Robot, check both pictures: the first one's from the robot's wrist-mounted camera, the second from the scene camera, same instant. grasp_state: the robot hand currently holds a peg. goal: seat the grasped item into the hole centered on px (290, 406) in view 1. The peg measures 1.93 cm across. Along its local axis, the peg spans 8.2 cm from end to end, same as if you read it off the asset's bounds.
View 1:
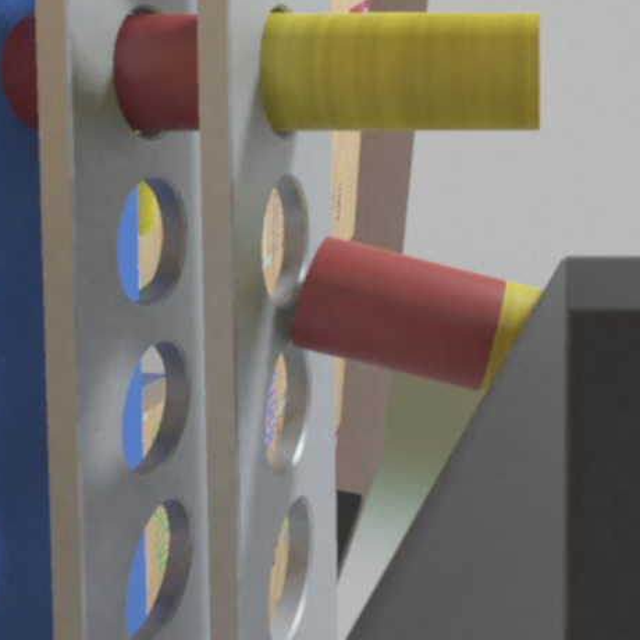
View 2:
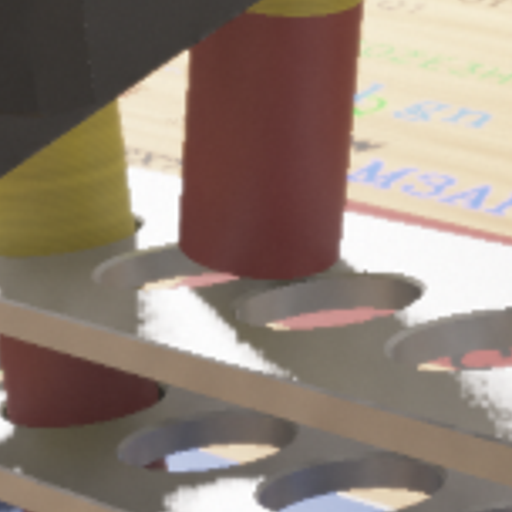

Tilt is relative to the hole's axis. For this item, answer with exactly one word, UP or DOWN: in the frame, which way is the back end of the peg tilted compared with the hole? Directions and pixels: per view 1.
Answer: DOWN
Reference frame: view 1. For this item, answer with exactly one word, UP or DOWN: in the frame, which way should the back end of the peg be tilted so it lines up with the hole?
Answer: UP
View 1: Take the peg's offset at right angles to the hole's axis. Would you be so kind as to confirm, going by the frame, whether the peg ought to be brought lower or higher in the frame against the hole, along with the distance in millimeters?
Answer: Lower, 18.9 mm
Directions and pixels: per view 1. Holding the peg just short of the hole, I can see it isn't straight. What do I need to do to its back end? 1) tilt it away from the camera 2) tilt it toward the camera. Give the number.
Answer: 2
